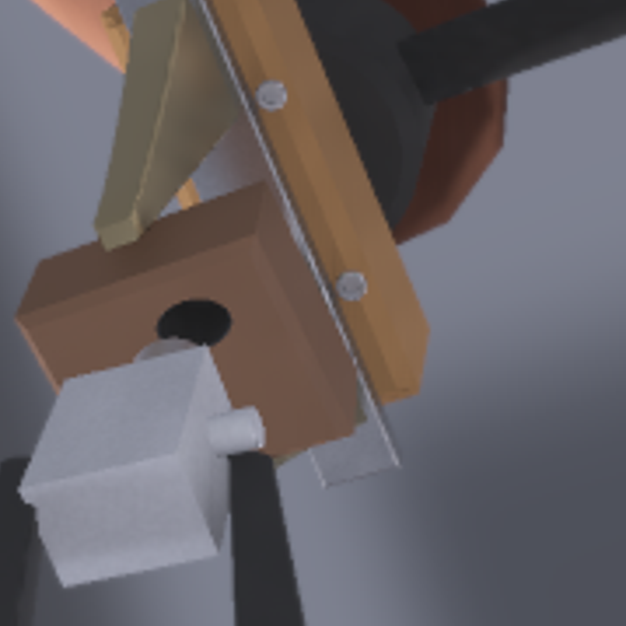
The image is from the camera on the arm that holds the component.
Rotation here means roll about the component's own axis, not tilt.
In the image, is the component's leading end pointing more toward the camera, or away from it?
Away

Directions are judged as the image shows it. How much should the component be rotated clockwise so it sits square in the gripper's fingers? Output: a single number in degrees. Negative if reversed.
18
